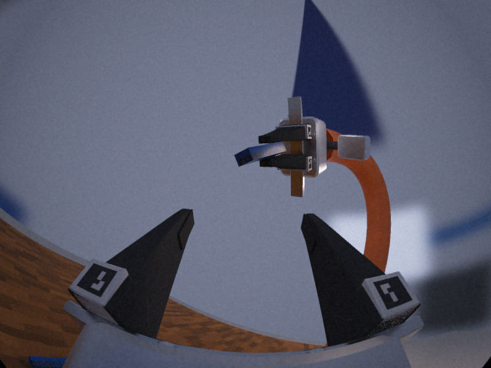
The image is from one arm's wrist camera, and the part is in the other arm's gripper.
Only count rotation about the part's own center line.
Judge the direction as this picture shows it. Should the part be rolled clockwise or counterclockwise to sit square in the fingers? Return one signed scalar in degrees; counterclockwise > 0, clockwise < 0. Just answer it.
-21.3
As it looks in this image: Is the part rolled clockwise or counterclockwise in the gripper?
Counterclockwise
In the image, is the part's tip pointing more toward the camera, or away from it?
Toward
